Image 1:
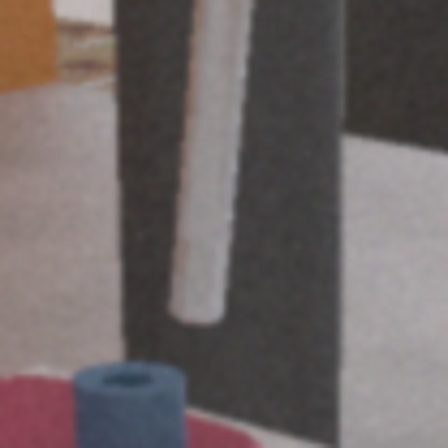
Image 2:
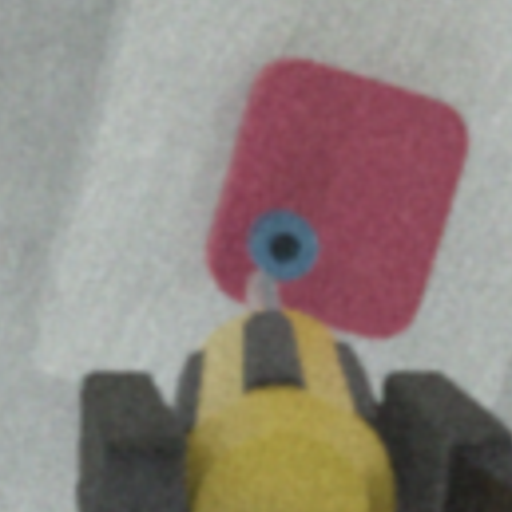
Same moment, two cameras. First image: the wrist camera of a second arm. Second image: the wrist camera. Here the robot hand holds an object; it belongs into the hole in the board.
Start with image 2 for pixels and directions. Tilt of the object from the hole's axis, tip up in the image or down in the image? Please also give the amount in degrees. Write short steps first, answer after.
Tip at (260, 284)
50 mm back along its center line: (266, 337)
If it were straight, that would be at (306, 350)
The difference has a component of 10.9 px up in the image
At about 6.24 px/mm, that's 10.9 / 6.24 = 1.7 mm
Its tail end leans asin(1.7 / 50) = 2° that way, so its tip points down in the image
Final answer: 2° down
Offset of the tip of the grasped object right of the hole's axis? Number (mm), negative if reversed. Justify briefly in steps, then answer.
Tip at (260, 284), hole at (285, 247)
Gap along the axis ≈ 6.7 mm
Pushed straight in, it lands at (255, 277)
Its miss has a component of 28.0 px left
Scale that way ≈ 4.99 px/mm
Offset = 28.0 / 4.99 = 5.6 mm
Final answer: -5.6
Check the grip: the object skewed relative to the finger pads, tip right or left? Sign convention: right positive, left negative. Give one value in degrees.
14
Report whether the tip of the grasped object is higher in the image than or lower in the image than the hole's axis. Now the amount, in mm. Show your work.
Tip at (260, 284), hole at (285, 247)
Gap along the axis ≈ 6.7 mm
Pushed straight in, it lands at (255, 277)
Its miss has a component of 30.8 px down in the image
Scale that way ≈ 4.98 px/mm
Offset = 30.8 / 4.98 = 6.2 mm
Final answer: 6.2 mm lower
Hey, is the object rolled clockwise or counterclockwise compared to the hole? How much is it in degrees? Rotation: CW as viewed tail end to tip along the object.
Unclear from this view: probably between 11° clockwise and 19° counterclockwise. I'd look again from closer, or from another side.
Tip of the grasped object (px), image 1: (196, 316)
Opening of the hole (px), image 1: (128, 378)
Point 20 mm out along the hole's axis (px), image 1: (124, 208)
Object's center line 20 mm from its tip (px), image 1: (210, 150)
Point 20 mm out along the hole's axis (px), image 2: (303, 267)
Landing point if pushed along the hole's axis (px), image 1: (196, 372)
